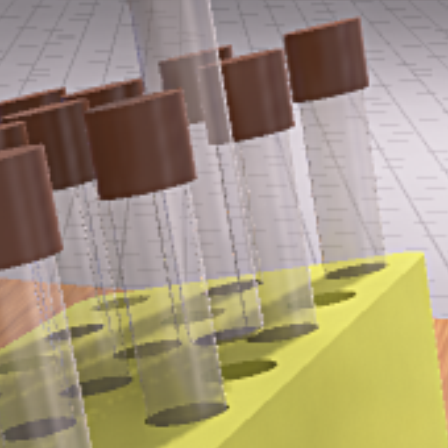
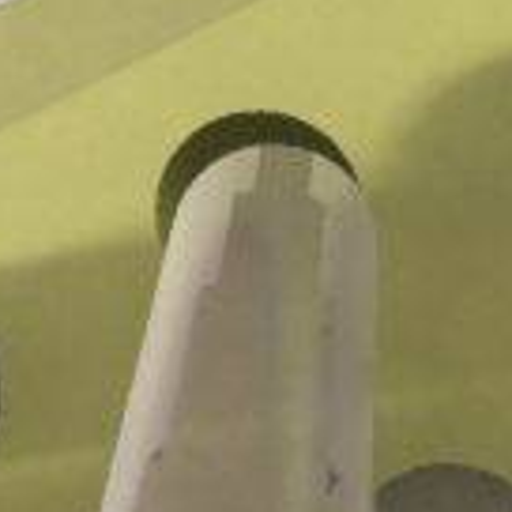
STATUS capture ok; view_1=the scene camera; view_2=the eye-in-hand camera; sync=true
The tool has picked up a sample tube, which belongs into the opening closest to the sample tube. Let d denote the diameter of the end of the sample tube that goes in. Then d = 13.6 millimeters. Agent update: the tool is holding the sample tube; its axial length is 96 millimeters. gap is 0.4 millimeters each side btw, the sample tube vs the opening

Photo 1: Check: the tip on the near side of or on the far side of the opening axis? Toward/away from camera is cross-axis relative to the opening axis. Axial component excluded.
near side

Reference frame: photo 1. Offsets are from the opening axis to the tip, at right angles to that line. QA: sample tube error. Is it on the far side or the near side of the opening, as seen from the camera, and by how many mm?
Near side, 1.0 mm

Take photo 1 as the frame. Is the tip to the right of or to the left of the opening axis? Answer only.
left

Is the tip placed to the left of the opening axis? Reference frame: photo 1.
yes
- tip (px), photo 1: x=226, y=336
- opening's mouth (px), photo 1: x=237, y=370
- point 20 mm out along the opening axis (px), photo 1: x=220, y=264
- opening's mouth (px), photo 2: x=259, y=211
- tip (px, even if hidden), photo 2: x=274, y=239
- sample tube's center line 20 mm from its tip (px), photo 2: x=262, y=334
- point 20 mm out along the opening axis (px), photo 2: x=241, y=300
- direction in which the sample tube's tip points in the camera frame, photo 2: [0.02, -0.18, 0.98]
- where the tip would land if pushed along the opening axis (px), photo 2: x=280, y=211
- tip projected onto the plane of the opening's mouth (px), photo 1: x=232, y=372
